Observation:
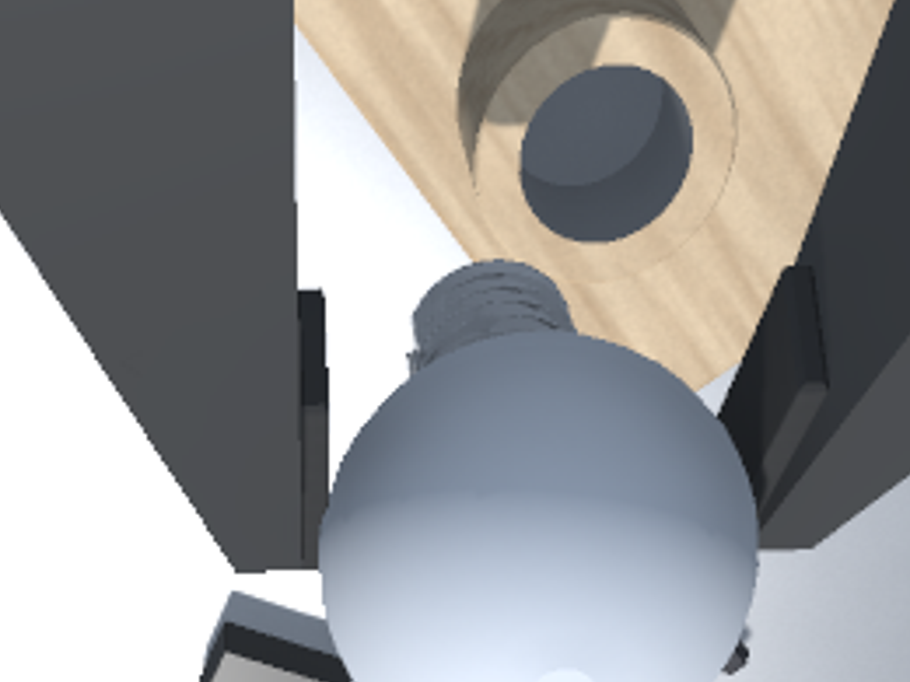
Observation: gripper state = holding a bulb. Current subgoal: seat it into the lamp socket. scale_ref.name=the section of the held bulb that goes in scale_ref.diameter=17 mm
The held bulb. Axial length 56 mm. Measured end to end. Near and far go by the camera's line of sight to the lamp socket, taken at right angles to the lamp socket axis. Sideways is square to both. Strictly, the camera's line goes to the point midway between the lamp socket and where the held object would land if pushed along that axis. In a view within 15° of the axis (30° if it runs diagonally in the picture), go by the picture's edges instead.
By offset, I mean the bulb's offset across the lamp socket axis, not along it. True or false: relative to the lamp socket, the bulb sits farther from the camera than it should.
True
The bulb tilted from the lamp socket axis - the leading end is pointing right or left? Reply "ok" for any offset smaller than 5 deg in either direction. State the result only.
ok
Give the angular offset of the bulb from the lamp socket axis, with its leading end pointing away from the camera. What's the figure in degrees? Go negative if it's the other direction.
-2
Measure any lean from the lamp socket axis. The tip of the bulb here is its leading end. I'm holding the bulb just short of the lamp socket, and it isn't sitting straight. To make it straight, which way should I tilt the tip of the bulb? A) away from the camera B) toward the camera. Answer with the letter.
A
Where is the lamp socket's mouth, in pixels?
[605, 157]
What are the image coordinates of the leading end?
[488, 337]
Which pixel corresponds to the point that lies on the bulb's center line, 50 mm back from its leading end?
[551, 646]
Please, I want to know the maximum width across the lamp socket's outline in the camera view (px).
189 px
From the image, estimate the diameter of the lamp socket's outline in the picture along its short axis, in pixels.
162 px
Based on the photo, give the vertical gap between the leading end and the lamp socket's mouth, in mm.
24 mm
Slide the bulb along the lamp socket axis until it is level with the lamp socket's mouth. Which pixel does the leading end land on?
[463, 241]
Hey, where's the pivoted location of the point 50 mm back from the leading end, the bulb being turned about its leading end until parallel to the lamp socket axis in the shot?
[560, 624]
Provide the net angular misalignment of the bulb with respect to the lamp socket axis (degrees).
2 deg
